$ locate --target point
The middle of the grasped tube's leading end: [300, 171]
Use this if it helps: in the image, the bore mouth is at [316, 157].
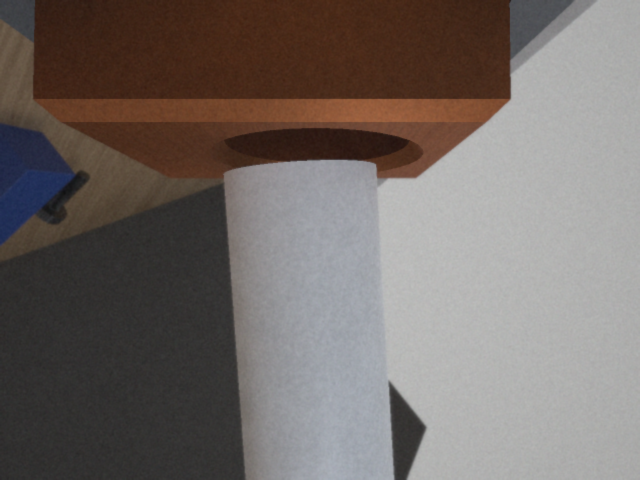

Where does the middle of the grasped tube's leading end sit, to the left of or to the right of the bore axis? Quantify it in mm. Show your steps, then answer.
Tip at [300, 171], bore at [316, 157]
Gap along the axis ≈ 1.4 mm
Pushed straight in, it lands at [300, 162]
Its miss has a component of 16.3 px to the left
Scale that way ≈ 6.39 px/mm
Offset = 16.3 / 6.39 = 2.6 mm
Final answer: 2.6 mm left
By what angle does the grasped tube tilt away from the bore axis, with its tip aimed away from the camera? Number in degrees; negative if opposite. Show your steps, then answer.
If it were straight, the grasped tube would be seen about 79° from end-on
It's seen about 84° from end-on
Its back end leans 84 - 79 = 5° further from the camera, so its tip points nearer to the camera
Final answer: -5
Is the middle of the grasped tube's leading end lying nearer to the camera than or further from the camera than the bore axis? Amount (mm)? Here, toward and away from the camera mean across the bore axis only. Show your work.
Tip at [300, 171], bore at [316, 157]
Gap along the axis ≈ 1.4 mm
Pushed straight in, it lands at [300, 162]
Its miss has a component of 5.3 px further from the camera
Scale that way ≈ 1.35 px/mm
Offset = 5.3 / 1.35 = 3.9 mm
Final answer: 3.9 mm further
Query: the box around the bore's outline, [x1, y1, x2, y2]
[224, 132, 409, 173]
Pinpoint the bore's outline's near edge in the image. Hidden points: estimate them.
[318, 132]
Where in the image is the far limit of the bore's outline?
[315, 173]
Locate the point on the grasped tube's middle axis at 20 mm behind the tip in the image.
[308, 294]
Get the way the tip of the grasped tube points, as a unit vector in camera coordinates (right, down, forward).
[-0.06, -1.00, -0.04]
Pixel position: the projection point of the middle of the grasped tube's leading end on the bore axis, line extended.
[316, 166]
